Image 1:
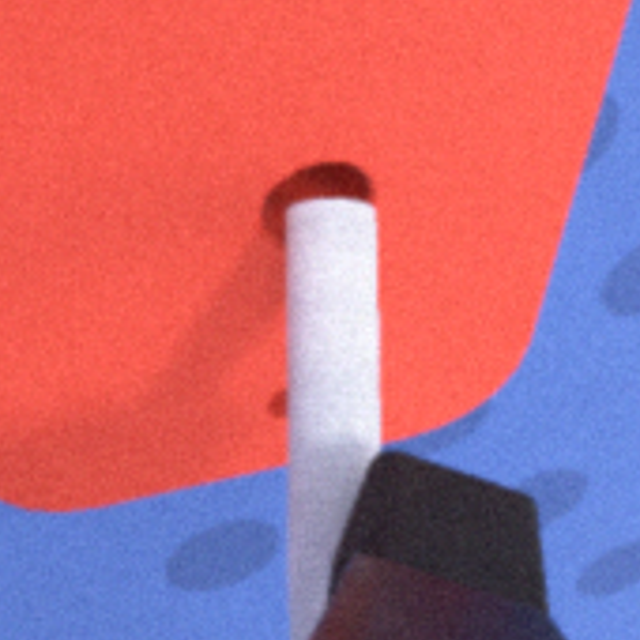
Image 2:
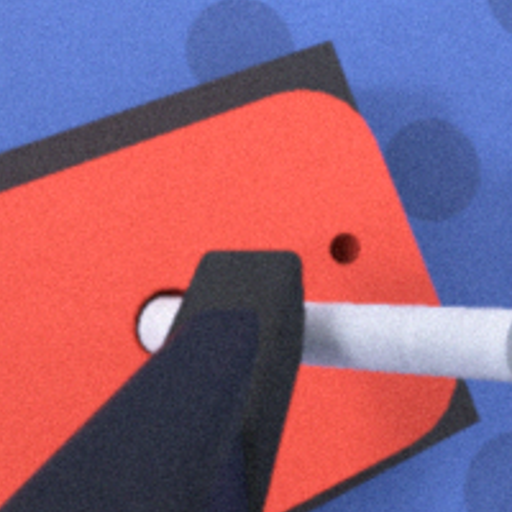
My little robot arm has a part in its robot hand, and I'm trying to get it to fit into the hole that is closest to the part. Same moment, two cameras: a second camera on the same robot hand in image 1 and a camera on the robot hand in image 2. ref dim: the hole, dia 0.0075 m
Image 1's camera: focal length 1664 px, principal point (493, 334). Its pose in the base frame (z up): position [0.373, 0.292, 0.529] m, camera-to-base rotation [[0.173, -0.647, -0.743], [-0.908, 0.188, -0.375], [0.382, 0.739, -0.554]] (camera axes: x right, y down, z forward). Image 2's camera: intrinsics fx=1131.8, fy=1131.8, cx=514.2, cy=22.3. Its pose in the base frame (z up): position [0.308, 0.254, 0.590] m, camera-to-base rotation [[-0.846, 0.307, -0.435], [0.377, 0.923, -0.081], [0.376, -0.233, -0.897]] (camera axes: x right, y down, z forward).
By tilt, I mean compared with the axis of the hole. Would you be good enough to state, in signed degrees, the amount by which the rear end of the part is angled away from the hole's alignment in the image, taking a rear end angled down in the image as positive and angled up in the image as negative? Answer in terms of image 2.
+1.7°
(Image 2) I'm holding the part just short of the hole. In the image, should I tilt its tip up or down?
Down
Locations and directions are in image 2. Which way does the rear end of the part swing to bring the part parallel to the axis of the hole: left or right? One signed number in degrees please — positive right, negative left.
-30.8
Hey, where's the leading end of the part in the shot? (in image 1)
(330, 213)
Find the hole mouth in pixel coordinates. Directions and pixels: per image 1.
(317, 207)
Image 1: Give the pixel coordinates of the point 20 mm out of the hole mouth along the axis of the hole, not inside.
(426, 444)
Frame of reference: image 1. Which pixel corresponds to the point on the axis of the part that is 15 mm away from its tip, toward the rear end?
(333, 442)
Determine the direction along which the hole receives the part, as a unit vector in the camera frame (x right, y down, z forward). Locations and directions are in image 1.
[-0.38, -0.74, 0.55]
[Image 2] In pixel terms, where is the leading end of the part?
(163, 325)
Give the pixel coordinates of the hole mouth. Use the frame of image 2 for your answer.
(171, 323)
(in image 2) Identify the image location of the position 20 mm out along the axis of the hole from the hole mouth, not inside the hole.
(194, 324)
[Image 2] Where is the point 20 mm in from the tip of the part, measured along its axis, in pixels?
(290, 332)
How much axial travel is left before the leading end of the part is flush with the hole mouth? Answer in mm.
1.6 mm
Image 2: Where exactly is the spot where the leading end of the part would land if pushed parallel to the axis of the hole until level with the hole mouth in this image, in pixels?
(161, 325)
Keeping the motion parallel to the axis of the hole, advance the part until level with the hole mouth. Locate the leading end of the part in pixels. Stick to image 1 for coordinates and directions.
(322, 195)
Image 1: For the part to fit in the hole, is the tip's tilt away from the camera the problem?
No
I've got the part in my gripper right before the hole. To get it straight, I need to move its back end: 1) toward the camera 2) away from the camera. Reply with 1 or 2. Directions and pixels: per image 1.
1
